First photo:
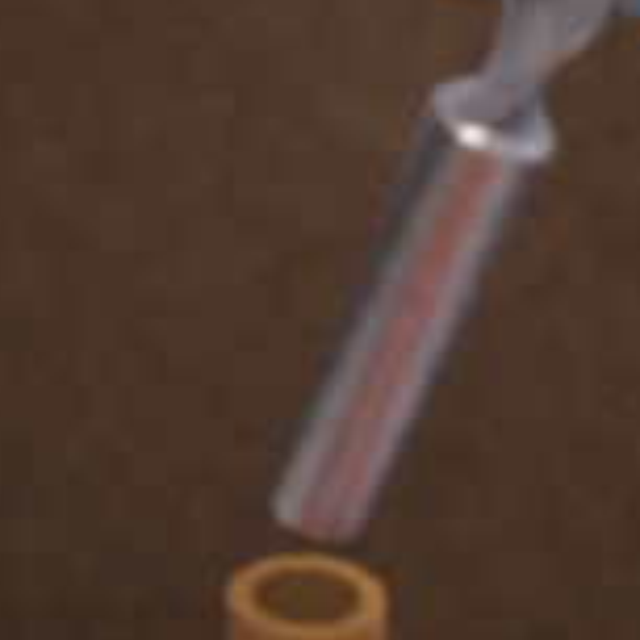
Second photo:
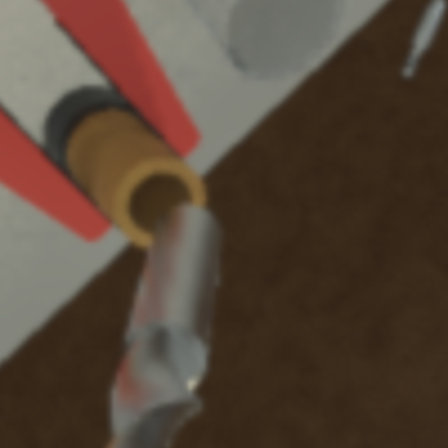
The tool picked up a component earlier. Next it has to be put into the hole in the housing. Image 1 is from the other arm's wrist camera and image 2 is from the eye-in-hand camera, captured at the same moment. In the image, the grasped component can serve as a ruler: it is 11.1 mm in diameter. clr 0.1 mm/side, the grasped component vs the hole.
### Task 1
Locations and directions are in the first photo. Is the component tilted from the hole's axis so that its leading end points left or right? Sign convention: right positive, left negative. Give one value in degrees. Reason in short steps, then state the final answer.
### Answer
Leading end at (314, 506)
50 mm back along its center line: (496, 115)
If it were straight, that would be at (344, 22)
The difference has a component of 149.7 px right
At about 11.39 px/mm, that's 149.7 / 11.39 = 13.1 mm
Its tail end leans asin(13.1 / 50) = 15° that way, so its leading end points left
So: -15
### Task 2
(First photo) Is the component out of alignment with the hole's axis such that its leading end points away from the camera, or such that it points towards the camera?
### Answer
Away
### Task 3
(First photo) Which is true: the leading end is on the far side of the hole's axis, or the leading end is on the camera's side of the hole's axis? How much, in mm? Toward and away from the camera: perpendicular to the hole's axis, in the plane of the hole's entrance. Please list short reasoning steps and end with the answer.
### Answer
The first photo: leading end at (314, 506), hole at (306, 595)
The second photo: leading end at (188, 234), hole at (160, 203)
Let g be the gap along the axis, d the offset away from the first photo's camera, and s the offset to the right in the first photo
s ≈ 0.5 mm
In the first photo it looks 9.3 mm out along the axis: 0.84 g + 0.54 d = 9.3
In the second photo it looks 6.8 mm out along the axis: 0.46 g + 0.89 d + 0.07 s = 6.8
Solving: g = 9.3 mm, d = 2.8 mm
So: 2.8 mm to the far side
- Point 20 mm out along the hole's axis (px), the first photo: (313, 424)
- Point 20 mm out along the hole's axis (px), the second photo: (201, 244)
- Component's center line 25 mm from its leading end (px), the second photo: (177, 290)
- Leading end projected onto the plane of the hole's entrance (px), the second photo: (169, 215)
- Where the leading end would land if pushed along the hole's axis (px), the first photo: (312, 581)
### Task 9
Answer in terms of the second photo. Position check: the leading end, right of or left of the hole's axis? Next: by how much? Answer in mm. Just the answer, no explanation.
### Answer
1.6 mm right
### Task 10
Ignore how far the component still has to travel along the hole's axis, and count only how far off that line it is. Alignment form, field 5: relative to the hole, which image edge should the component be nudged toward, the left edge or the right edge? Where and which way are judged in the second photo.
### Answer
Left edge
